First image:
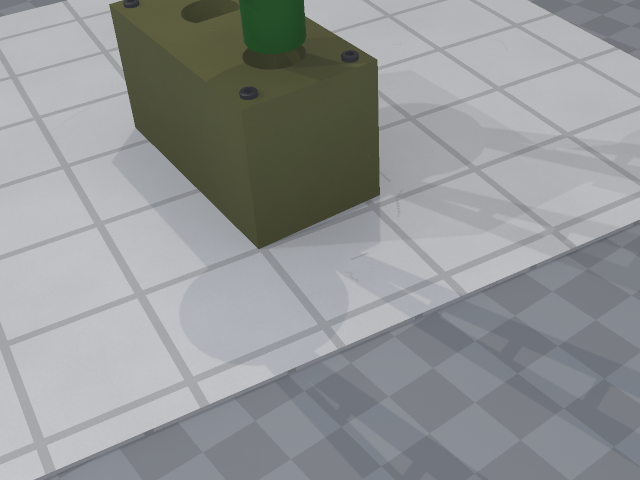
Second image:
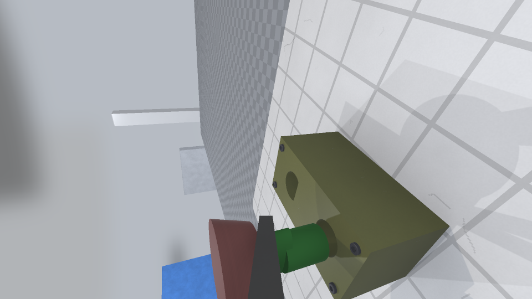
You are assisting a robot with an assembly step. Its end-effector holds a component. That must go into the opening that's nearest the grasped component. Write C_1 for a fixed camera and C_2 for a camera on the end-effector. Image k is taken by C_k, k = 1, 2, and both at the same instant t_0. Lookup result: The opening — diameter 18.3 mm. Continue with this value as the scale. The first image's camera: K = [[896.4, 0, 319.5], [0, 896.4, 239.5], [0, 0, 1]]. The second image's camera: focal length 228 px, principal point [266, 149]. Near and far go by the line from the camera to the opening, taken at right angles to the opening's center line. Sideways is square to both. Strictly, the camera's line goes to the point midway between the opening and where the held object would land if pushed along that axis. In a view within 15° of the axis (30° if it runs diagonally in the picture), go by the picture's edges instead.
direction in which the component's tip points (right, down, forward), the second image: [0.93, -0.10, 0.35]
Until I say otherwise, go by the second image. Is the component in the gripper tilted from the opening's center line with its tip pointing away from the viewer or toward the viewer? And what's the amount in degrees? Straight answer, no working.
toward, 0.2°
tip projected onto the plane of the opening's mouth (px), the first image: [276, 55]
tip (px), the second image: [318, 241]
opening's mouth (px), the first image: [274, 54]
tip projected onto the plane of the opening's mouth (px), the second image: [326, 239]
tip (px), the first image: [275, 40]
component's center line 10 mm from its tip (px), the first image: [272, 6]
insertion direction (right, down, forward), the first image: [0.05, 0.78, 0.62]
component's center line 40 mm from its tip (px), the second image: [239, 263]
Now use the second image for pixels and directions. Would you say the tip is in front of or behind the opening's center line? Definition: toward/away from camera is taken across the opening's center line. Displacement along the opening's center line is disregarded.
in front
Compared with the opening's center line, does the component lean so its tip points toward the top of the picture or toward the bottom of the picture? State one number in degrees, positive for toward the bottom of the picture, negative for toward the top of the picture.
-0.1
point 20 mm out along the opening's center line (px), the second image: [289, 247]
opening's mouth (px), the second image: [325, 237]
